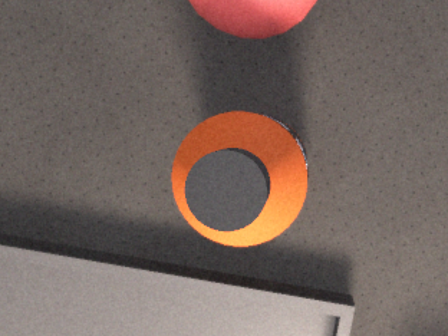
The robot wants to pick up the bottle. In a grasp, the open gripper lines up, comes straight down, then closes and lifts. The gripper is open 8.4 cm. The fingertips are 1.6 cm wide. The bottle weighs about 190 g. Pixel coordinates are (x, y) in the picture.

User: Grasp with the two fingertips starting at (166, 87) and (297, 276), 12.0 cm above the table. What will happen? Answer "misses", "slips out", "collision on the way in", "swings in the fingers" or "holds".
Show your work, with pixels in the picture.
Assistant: Way in: clear.
The fingers overlap it by 1.6 cm from their tips.
Width at the pads: 2.7 cm
Once gripped, the pads press on it head-on.
Weight: about 190 g
Center of mass: (249, 172), 0.1 cm horizontally from the middle of where it's gripped
The pads can hold that.
Answer: holds
